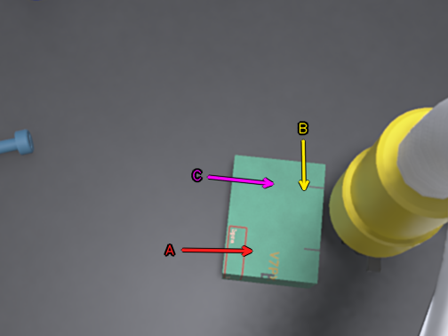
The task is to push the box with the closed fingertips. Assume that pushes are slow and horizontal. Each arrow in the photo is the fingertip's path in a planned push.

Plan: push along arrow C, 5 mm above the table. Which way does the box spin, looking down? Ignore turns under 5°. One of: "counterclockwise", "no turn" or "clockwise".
clockwise
